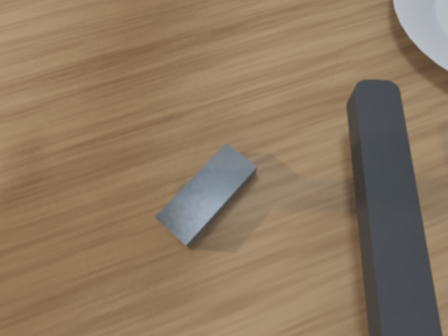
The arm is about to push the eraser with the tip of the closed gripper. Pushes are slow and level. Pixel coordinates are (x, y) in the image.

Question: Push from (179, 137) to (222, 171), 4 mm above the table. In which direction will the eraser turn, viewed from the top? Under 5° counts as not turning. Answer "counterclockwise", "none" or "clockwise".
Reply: clockwise
